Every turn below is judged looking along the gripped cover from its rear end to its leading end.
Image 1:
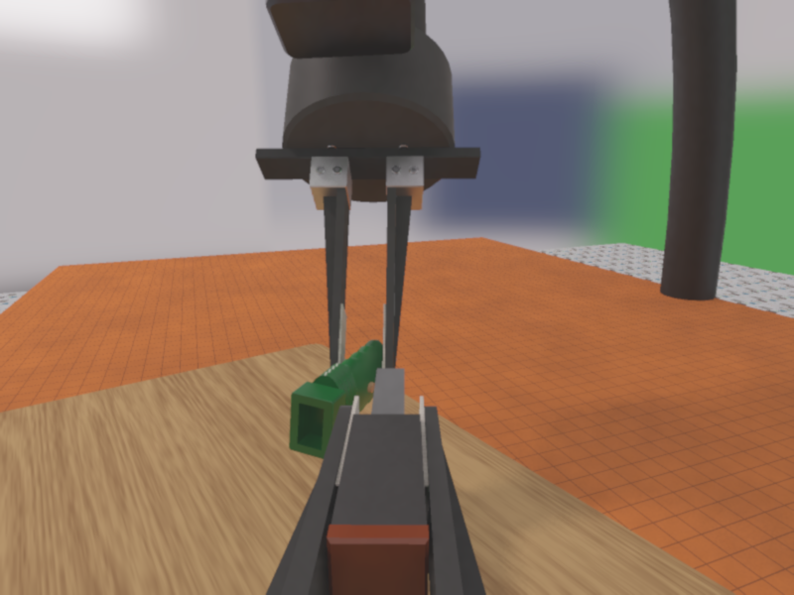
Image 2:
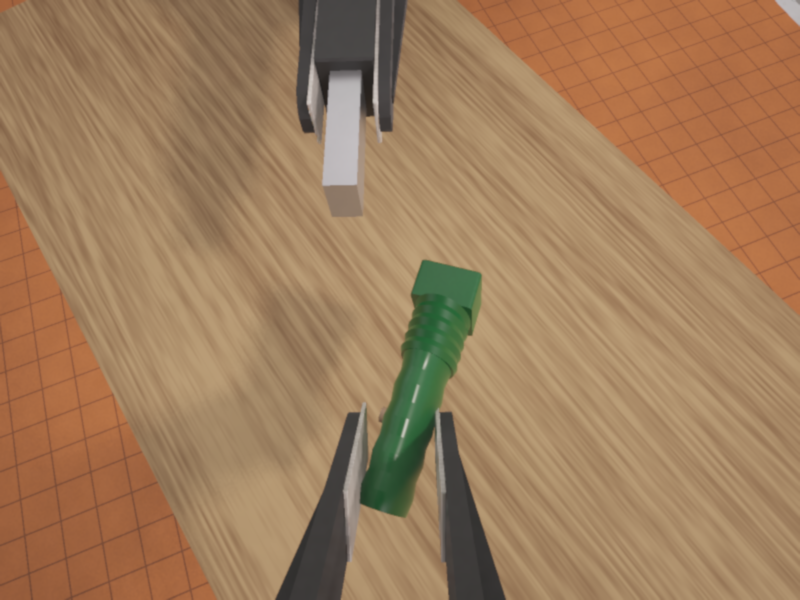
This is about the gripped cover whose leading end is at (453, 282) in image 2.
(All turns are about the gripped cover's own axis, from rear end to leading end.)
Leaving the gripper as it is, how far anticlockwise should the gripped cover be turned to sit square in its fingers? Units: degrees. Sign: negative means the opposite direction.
-6
